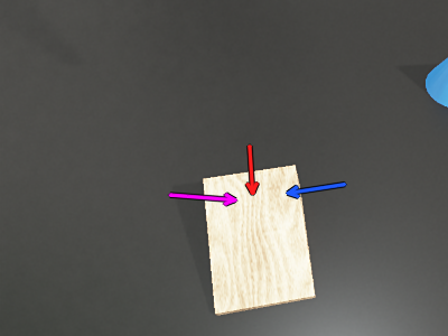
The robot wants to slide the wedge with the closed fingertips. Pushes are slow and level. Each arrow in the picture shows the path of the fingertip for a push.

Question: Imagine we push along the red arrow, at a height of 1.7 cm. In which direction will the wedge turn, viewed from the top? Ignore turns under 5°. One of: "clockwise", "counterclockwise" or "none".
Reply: none
